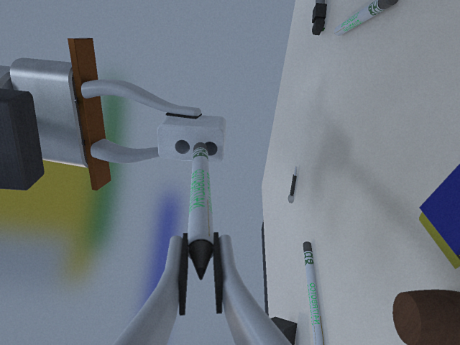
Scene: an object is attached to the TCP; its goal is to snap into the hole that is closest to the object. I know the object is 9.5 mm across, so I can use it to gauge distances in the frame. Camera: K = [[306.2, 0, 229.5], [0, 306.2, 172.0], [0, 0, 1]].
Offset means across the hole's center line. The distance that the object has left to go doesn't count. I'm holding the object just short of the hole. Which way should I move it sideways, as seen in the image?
Right.
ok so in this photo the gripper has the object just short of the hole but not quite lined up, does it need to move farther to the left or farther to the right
farther to the right
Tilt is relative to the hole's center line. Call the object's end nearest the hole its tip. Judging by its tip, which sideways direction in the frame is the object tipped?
Left
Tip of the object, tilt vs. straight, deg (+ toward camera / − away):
-5°
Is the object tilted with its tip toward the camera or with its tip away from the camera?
It's tilted 5° with its tip away from the camera.
